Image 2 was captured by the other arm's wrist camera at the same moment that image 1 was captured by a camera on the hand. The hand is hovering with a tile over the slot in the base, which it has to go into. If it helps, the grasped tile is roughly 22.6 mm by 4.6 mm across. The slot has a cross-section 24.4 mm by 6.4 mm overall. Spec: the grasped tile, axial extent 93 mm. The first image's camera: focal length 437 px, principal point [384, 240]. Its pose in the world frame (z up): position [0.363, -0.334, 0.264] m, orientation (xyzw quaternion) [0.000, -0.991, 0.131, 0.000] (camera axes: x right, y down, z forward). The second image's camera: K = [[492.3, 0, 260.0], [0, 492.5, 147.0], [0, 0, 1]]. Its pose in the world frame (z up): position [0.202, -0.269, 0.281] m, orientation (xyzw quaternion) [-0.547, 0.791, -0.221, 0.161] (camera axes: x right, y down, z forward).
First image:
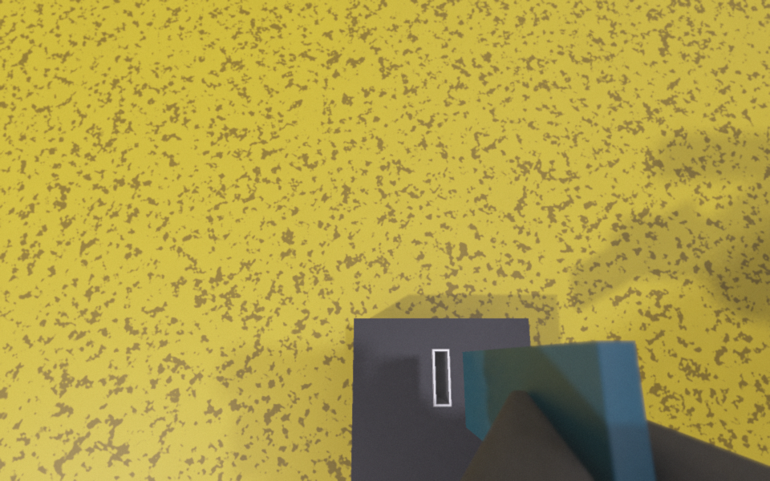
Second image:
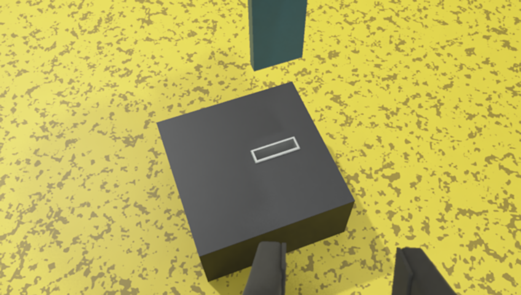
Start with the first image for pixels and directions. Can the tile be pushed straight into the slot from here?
Yes. It's lined up and straight, so guide it straight in.
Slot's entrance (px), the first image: [441, 377]
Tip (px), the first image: [471, 388]
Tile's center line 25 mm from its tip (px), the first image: [489, 395]
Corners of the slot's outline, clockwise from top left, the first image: [434, 351], [447, 351], [449, 404], [436, 404]
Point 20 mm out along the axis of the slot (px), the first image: [447, 379]
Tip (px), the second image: [276, 61]
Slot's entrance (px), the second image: [275, 149]
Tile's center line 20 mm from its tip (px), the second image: [277, 27]
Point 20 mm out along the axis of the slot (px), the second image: [275, 129]
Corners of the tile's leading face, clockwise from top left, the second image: [250, 64], [298, 50], [302, 57], [253, 72]
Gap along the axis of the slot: 73.7 mm
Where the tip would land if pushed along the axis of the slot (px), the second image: [274, 149]
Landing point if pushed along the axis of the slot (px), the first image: [441, 378]

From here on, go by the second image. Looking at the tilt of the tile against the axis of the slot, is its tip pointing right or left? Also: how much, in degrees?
0 degrees

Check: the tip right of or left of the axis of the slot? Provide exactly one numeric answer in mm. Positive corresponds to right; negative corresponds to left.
-0.4
